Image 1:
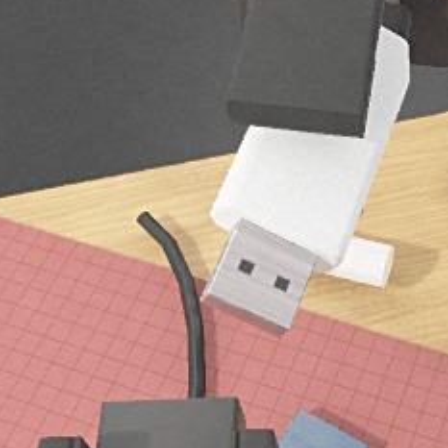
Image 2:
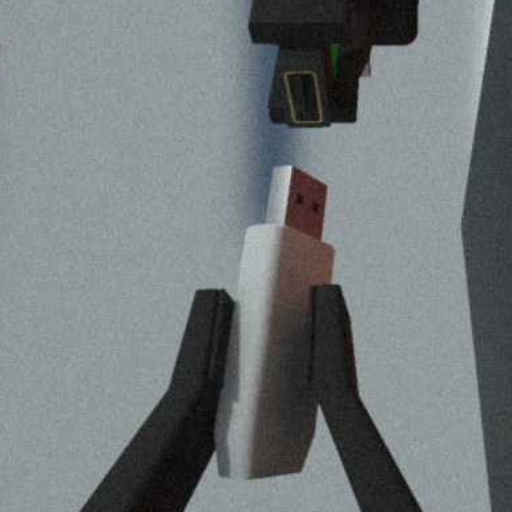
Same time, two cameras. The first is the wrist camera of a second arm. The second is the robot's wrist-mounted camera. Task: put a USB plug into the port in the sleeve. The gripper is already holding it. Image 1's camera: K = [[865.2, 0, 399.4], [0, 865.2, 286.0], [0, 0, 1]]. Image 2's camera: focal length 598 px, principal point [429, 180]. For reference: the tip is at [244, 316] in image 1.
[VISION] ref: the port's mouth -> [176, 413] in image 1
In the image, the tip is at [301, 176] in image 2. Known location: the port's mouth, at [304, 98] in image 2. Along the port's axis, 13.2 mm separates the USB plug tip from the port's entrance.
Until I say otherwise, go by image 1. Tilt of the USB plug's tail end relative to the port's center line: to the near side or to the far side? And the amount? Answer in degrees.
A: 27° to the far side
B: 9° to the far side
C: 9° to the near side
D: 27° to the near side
C

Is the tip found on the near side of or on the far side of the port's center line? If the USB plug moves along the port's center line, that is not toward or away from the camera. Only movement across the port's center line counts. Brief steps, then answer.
Image 1: tip at [244, 316], port at [176, 413]
Image 2: tip at [301, 176], port at [304, 98]
Let g be the gap along the axis, d the offset away from image 1's camera, and s the offset to the right in image 1
s ≈ 7.8 mm
In image 1 it looks 13.0 mm out along the axis: 0.93 g - 0.37 d + 0.01 s = 13.0
In image 2 it looks 1.4 mm across the axis (right is positive): 0.92 d + 0.39 s = 1.4
Solving: g = 13.2 mm, d = -1.8 mm
=> near side

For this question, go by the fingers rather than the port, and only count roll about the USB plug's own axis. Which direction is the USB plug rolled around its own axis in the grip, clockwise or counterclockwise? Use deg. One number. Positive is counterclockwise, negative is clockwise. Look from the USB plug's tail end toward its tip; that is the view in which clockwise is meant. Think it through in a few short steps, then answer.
Across its tip, its midline runs from [202, 297] to [284, 335]
Square in the fingers, that would run from [202, 304] to [286, 329]
So it's rolled about 25° counterclockwise
=> +25

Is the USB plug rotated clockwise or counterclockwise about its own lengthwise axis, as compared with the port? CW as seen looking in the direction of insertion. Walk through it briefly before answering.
Across its tip, its midline runs from [202, 297] to [284, 335]
Matched to the port, that would run from [202, 304] to [286, 329]
So it's rolled about 25° counterclockwise
=> counterclockwise
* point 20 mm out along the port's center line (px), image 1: [188, 276]
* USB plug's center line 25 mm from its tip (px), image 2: [284, 308]
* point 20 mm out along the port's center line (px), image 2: [294, 177]
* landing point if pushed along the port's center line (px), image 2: [307, 126]
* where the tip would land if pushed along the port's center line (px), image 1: [240, 409]
